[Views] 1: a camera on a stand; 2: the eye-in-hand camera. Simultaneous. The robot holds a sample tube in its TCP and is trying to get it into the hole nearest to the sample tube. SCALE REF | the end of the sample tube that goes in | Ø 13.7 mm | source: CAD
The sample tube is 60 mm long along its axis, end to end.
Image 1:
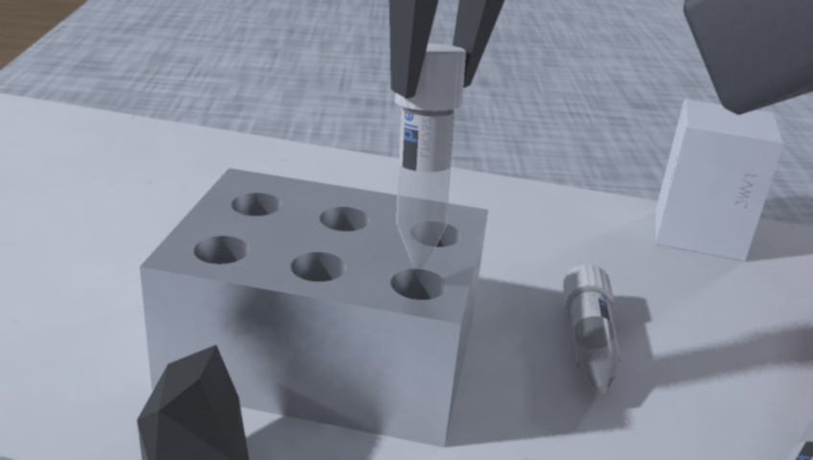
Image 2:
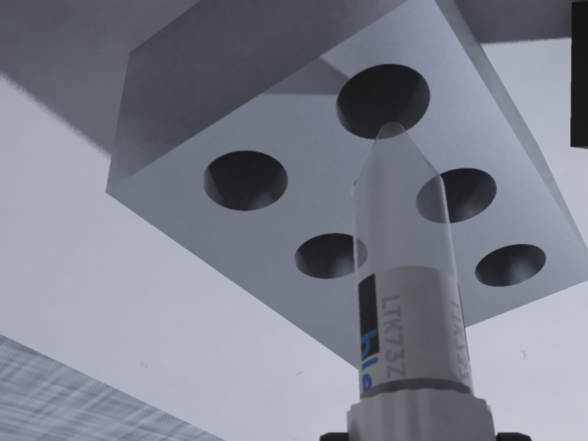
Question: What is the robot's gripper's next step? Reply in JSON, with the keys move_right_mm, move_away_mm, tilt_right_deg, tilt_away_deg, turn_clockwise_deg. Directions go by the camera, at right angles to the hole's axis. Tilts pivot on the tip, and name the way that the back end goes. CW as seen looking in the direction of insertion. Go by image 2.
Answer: {"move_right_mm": -0.3, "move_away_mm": -0.3, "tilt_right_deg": 7, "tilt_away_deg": -6, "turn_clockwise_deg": 0}
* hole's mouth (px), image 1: (418, 283)
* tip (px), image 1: (418, 265)
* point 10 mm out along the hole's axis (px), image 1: (421, 253)
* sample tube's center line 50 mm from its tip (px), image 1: (429, 86)
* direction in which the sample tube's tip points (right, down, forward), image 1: [-0.05, 0.93, 0.37]
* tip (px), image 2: (391, 129)
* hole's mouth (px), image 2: (382, 103)
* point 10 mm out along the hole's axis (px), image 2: (393, 144)
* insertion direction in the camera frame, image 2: [-0.07, -0.75, 0.66]
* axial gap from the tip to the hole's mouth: 6 mm
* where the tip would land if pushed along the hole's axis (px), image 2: (385, 104)
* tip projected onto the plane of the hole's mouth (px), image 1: (417, 284)
